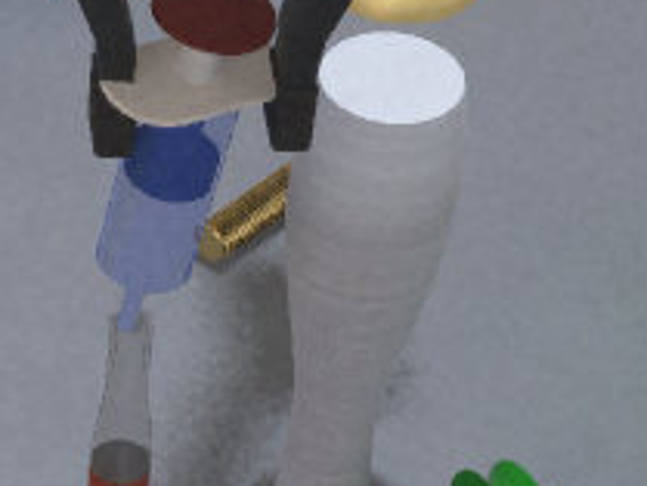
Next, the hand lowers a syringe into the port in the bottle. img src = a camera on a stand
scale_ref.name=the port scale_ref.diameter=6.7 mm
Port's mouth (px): (132, 320)
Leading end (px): (125, 324)
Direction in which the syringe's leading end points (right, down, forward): [-0.15, 0.63, 0.76]
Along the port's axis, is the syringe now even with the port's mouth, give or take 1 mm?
Yes
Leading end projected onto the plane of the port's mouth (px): (125, 326)
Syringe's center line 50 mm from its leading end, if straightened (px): (140, 141)
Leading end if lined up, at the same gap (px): (132, 319)
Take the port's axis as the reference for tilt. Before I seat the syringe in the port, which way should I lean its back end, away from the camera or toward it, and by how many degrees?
Toward the camera, by 2 degrees.
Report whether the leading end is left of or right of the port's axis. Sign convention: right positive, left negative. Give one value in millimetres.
-1.3
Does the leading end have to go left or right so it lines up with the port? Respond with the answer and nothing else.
Right
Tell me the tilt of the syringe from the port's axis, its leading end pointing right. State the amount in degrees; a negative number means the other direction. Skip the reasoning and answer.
-9
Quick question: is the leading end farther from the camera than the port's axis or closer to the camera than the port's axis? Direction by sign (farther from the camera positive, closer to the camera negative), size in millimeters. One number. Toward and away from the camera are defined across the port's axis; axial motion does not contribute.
-1.9
